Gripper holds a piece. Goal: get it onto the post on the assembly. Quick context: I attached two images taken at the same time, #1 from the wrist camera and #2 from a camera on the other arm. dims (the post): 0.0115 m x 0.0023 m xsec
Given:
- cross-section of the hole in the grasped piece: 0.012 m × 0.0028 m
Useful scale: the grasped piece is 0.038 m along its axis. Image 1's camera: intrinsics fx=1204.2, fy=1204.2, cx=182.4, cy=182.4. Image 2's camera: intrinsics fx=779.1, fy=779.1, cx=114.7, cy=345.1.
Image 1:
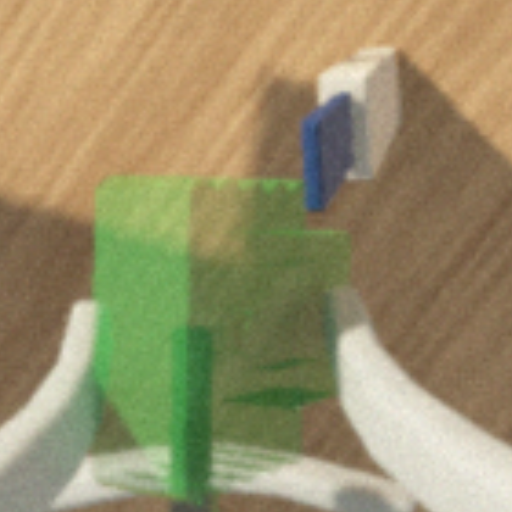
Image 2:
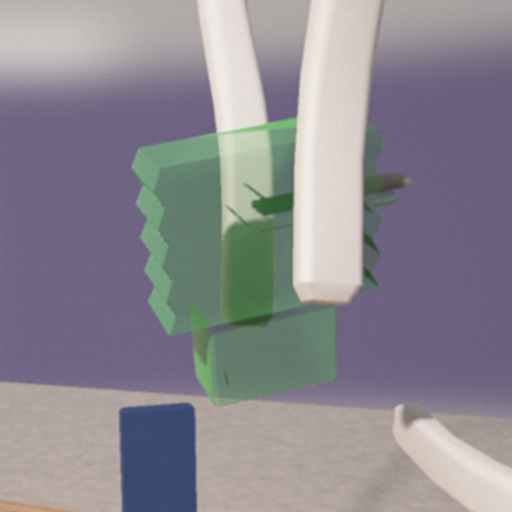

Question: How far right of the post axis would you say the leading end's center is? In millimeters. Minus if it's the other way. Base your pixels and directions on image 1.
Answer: +0.6
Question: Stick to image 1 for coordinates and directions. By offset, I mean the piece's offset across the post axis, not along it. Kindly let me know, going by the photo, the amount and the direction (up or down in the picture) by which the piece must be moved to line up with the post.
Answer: Up, 17.3 mm
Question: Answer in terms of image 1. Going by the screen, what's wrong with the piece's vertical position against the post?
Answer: It's low
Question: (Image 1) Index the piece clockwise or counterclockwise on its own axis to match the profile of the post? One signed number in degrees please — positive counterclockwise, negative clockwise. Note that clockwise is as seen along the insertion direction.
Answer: +1
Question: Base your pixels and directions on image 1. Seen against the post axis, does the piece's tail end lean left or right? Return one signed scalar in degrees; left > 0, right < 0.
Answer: +20
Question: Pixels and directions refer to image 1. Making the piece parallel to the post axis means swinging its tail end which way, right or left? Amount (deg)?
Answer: right, 20°
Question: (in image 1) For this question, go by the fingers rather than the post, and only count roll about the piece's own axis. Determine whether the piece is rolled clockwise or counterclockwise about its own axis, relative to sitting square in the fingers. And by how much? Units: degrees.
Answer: clockwise, 5°
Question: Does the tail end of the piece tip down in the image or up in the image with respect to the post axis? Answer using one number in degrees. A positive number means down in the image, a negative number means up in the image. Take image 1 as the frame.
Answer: -9
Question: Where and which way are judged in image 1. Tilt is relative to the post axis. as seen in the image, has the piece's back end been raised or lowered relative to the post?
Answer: it's been raised.
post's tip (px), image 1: [312, 167]
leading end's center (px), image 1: [311, 309]
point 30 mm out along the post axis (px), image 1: [276, 209]
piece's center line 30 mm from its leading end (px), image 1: [180, 331]
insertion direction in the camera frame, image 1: [0.22, -0.15, 0.96]
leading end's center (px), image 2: [264, 377]
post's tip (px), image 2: [156, 405]
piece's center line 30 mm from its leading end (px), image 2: [256, 192]
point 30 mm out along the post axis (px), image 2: [152, 206]
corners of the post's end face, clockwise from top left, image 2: [123, 407], [188, 402], [190, 403], [124, 408]
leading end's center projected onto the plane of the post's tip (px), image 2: [265, 398]
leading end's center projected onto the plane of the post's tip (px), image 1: [315, 303]
